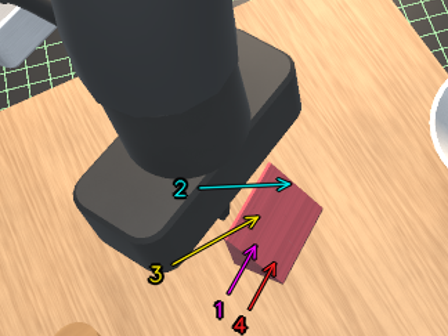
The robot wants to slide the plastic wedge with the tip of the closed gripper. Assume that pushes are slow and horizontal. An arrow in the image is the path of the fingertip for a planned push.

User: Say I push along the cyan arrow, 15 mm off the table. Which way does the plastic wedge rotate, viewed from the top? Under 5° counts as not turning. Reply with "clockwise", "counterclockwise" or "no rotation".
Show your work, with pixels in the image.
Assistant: The push goes from (199, 187) to (289, 184).
In the image, it goes mostly right.
The center of mass is at (269, 224).
The push's line passes above the center of mass.
Pushing right, above the center of mass, turns it clockwise.
Answer: clockwise
